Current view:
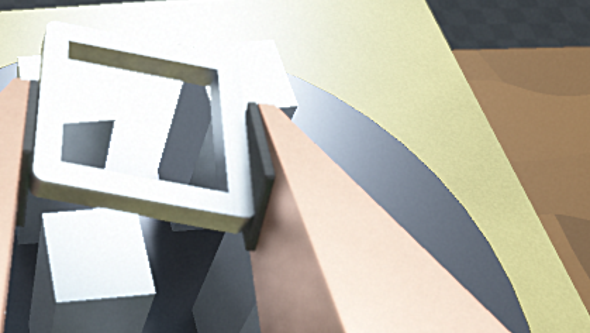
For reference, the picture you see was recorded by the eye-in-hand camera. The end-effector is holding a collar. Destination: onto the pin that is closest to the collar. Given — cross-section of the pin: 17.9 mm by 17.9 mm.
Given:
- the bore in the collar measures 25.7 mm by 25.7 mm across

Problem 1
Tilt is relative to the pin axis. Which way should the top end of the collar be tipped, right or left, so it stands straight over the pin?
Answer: It should be tipped left.
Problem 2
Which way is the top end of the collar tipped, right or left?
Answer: It's tipped right.
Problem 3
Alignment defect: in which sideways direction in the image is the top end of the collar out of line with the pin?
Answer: Right
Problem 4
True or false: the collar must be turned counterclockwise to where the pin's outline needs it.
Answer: True
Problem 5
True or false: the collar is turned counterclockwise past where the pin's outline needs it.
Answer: False
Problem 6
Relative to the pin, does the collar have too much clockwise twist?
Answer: Yes.
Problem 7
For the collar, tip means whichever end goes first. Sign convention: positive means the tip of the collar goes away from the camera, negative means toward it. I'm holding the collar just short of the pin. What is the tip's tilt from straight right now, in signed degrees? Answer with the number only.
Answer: -6
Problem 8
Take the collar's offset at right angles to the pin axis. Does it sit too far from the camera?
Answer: Yes.
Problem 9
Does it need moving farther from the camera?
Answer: No.
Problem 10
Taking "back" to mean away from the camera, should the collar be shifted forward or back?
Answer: forward
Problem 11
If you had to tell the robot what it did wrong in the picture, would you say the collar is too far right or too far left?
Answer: I'd say it's too far right.
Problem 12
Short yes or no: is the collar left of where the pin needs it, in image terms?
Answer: No
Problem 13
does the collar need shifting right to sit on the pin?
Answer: no
